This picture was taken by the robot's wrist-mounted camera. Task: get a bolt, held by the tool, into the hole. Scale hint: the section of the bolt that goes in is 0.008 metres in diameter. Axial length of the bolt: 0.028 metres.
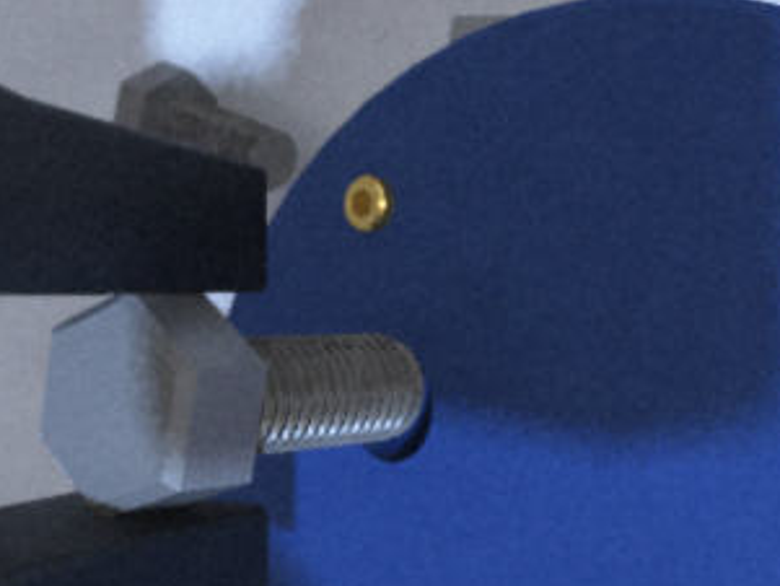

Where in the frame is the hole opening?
(388, 404)

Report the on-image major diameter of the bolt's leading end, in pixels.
104 px

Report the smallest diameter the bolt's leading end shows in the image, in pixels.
86 px

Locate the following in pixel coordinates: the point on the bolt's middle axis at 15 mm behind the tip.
(249, 395)

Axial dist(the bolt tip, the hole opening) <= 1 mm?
yes

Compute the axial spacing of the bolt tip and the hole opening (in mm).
0.7 mm

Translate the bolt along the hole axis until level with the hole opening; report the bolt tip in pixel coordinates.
(388, 386)

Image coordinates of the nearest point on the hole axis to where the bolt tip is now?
(381, 405)

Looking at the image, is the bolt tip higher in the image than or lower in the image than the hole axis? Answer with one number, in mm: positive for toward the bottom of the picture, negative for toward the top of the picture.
-1.4

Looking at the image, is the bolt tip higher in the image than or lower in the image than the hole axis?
higher

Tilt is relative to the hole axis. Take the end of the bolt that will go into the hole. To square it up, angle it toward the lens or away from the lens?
Toward the lens

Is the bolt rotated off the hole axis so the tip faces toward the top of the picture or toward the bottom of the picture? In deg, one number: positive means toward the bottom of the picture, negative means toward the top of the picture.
-0.5
